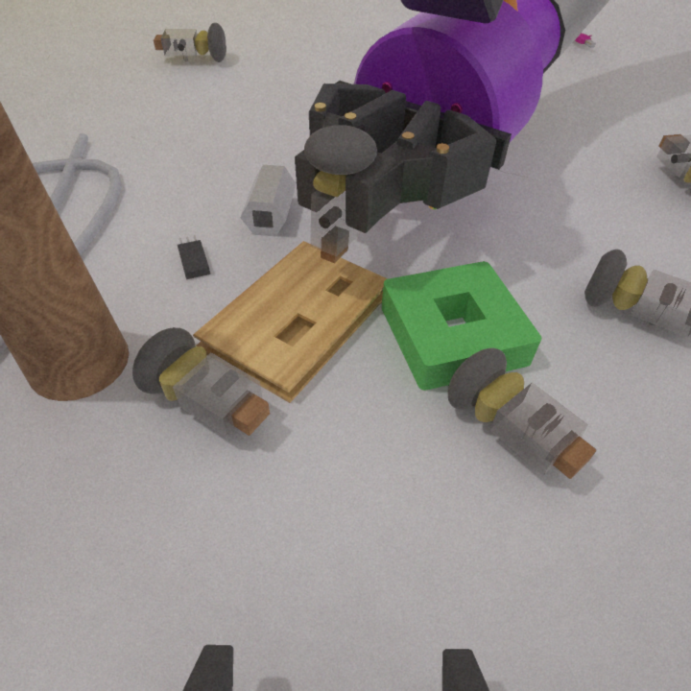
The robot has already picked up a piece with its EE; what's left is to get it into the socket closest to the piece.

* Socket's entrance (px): (339, 285)
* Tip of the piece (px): (334, 254)
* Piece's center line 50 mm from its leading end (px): (341, 138)
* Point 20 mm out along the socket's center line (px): (339, 250)
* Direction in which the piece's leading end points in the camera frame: [-0.06, 0.72, 0.70]
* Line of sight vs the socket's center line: 47°
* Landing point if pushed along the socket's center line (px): (334, 282)
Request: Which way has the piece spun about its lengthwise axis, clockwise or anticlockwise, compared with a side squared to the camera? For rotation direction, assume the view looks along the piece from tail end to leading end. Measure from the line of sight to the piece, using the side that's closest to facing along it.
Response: Clockwise
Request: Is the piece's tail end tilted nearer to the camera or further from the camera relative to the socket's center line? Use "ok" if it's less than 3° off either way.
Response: Further
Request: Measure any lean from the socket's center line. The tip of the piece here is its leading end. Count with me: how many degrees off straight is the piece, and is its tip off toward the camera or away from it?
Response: 5 degrees, toward the camera.
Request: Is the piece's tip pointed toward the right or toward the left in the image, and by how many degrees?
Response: Toward the left, 3°
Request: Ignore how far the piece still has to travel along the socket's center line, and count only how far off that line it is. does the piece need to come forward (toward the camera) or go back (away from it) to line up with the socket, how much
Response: forward, 2.4 mm
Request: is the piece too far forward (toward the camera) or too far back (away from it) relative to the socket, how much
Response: too far back, 2.4 mm
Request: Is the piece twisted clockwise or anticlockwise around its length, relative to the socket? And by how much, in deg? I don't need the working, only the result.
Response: Anticlockwise, 4°
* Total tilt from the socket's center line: 5°
